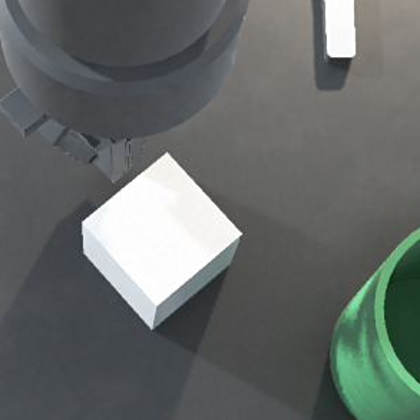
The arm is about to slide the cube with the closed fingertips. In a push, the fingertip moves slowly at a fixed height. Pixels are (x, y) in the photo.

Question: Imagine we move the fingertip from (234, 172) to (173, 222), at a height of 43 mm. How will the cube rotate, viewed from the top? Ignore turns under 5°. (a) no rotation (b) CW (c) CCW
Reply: a

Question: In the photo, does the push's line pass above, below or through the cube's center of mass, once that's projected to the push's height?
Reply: Through it

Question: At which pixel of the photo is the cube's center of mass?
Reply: (159, 243)

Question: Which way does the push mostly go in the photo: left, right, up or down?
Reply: left
